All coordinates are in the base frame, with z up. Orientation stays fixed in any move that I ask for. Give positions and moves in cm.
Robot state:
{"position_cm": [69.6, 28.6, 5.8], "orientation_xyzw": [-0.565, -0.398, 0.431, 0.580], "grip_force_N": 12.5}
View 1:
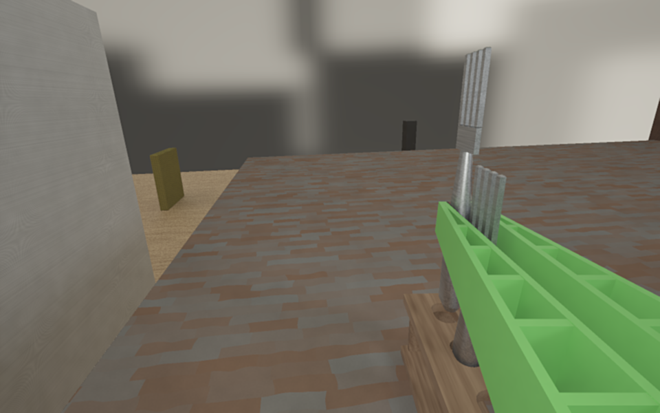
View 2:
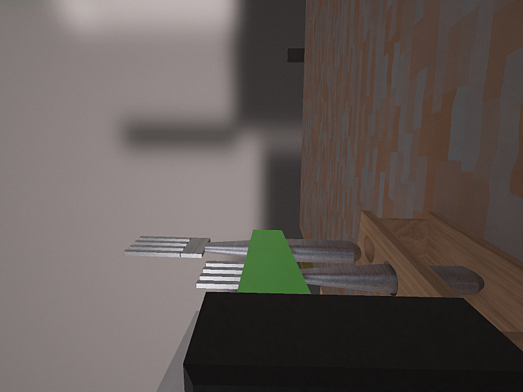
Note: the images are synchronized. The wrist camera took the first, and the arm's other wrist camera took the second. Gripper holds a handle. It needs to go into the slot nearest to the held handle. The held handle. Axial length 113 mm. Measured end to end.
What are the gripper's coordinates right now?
[69.6, 28.6, 5.8]

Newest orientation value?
[-0.565, -0.398, 0.431, 0.580]

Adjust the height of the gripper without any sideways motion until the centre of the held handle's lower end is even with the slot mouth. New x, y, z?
[69.6, 28.6, 5.2]
